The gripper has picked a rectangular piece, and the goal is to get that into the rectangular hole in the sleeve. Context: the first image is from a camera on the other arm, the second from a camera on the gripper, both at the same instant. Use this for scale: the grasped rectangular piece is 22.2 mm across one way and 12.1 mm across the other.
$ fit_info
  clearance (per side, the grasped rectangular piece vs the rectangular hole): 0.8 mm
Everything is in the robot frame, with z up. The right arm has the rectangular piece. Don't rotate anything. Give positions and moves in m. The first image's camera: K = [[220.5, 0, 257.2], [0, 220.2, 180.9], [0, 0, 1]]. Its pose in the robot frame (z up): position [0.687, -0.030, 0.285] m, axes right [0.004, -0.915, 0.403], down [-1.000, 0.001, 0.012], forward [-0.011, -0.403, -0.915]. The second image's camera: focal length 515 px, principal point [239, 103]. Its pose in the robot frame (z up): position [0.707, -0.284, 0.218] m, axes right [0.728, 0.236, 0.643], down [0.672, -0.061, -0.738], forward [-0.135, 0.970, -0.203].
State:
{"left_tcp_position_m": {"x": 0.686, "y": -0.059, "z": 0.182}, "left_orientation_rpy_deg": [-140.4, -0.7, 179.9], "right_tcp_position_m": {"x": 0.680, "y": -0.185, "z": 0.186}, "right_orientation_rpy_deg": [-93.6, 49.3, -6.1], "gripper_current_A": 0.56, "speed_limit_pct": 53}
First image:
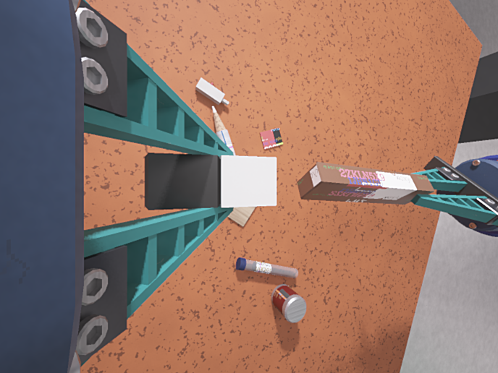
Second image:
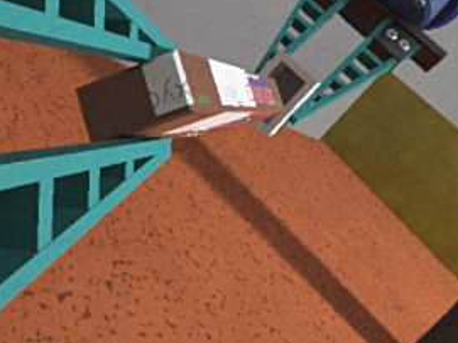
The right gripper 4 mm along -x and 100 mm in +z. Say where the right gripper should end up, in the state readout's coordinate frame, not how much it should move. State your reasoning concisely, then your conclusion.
Now at {"x": 0.680, "y": -0.185, "z": 0.186}
Move by {"x": -0.004, "y": 0.000, "z": 0.100}
x: 0.680 - 0.004 = 0.676
y: -0.185 + 0.000 = -0.185
z: 0.186 + 0.100 = 0.286
So: {"x": 0.676, "y": -0.185, "z": 0.286}
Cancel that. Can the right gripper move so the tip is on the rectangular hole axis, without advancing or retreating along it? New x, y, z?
{"x": 0.680, "y": -0.184, "z": 0.193}
